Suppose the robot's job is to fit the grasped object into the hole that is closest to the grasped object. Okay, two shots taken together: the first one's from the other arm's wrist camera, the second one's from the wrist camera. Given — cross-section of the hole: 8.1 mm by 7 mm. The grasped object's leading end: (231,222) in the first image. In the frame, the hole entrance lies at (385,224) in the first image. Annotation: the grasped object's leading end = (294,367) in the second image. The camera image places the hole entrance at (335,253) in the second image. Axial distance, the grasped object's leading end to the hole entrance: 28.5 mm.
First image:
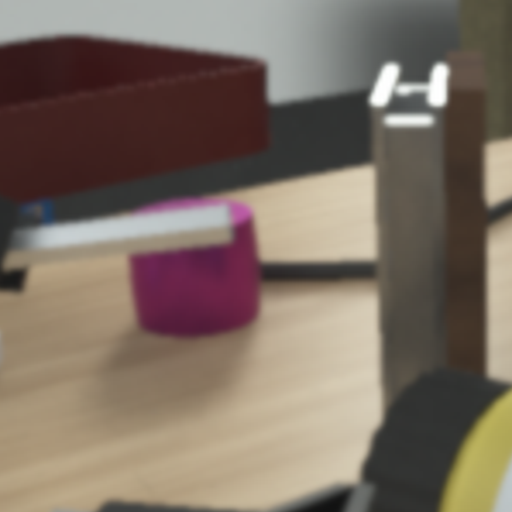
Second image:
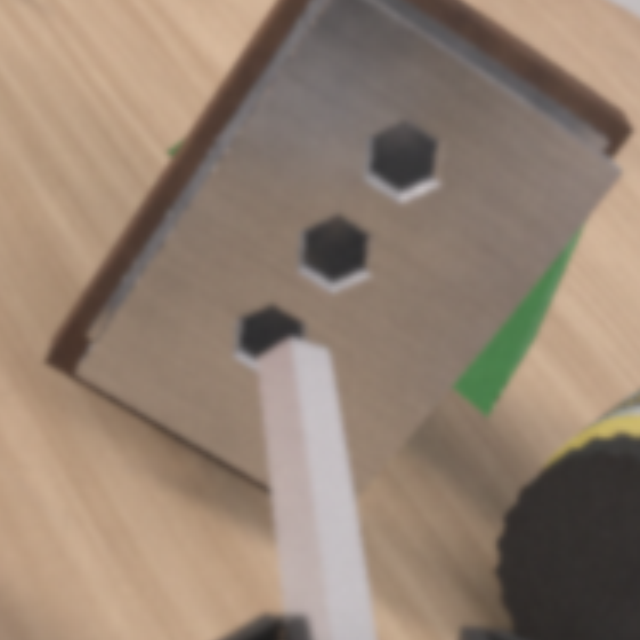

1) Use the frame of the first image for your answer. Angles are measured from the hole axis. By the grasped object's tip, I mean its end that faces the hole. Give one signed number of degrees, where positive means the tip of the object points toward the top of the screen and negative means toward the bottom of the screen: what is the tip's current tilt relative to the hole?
6

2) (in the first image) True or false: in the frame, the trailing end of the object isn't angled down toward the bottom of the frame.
False

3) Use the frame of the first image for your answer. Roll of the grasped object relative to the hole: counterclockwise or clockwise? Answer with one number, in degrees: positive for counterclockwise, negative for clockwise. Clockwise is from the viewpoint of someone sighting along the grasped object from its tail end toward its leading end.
10

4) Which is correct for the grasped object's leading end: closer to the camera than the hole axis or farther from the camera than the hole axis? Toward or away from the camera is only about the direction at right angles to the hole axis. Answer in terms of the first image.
Farther

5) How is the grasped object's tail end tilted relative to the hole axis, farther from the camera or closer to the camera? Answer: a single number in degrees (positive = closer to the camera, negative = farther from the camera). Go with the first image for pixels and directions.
9

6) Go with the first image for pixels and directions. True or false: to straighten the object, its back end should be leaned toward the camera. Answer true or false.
false
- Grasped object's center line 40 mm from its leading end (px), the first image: (19,248)
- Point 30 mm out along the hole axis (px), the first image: (218,225)
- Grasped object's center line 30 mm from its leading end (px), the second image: (327,608)
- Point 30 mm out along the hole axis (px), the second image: (335,393)
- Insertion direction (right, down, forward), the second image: [0.17, -0.47, 0.87]
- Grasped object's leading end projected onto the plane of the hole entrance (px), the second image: (300,238)
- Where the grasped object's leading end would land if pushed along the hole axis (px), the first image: (386,221)

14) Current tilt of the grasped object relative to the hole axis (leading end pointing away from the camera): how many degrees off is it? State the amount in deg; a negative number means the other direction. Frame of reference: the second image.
-9

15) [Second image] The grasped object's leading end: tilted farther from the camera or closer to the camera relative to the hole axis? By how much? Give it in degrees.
Closer, 9°
